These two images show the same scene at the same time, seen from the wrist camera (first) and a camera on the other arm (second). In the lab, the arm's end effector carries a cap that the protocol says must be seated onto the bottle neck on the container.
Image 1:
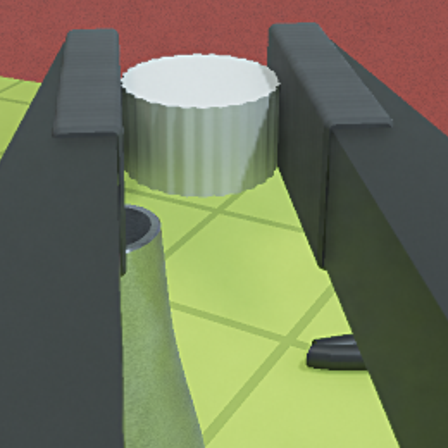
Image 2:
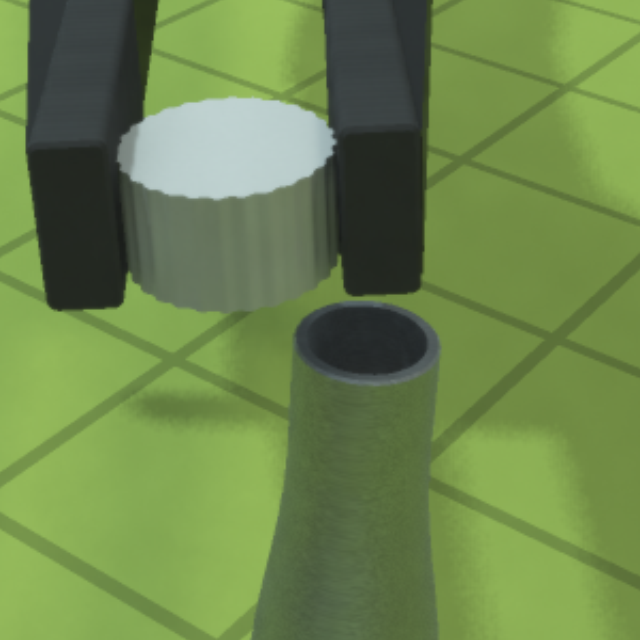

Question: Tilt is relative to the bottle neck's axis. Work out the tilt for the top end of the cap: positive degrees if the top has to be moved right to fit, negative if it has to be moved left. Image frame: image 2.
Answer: +5°

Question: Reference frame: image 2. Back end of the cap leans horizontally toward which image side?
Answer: Left

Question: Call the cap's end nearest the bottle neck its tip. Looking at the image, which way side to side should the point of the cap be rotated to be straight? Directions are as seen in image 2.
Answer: Left

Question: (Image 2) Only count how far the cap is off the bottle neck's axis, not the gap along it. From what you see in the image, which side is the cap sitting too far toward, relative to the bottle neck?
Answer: The left
